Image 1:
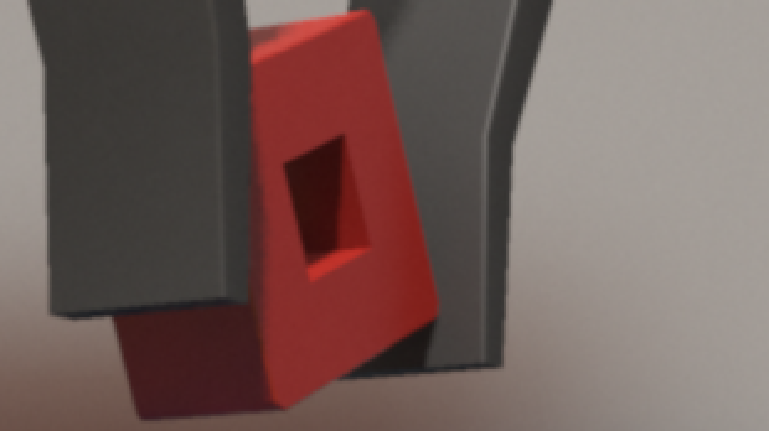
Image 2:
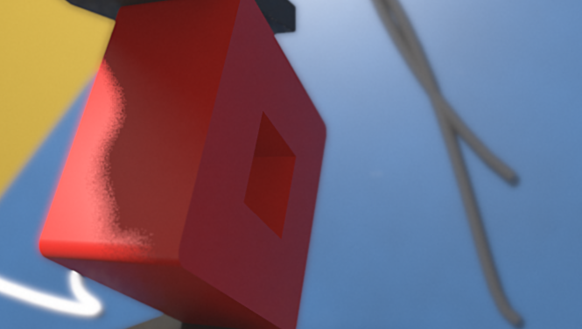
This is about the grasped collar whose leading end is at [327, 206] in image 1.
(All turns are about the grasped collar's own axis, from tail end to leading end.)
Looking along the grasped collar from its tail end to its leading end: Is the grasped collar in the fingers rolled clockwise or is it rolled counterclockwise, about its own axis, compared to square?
clockwise
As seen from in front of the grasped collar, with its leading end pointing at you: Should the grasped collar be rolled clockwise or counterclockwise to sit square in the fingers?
clockwise
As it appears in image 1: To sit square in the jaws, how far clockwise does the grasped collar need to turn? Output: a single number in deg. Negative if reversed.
25
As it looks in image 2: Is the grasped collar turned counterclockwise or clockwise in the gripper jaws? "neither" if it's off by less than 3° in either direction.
clockwise
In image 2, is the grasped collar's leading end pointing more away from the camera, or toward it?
away
